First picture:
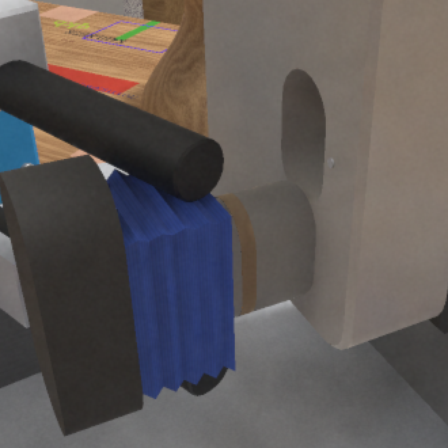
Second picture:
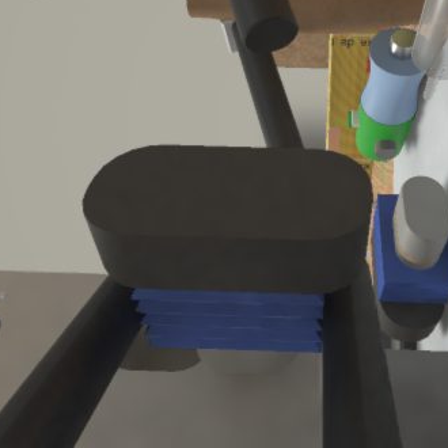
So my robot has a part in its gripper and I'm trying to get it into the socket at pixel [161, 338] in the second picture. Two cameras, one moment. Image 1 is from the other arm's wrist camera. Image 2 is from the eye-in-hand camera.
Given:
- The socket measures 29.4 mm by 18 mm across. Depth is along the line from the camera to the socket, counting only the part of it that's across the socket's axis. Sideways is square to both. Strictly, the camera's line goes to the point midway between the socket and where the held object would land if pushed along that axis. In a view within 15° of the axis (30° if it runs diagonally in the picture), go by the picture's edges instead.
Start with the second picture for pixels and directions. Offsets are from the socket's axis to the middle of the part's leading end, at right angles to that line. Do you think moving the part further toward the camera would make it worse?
Yes

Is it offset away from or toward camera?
Toward

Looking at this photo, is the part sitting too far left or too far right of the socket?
It's sitting too far right.

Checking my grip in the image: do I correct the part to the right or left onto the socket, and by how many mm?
Left, 22.6 mm

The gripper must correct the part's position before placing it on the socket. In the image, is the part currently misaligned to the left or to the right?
To the right
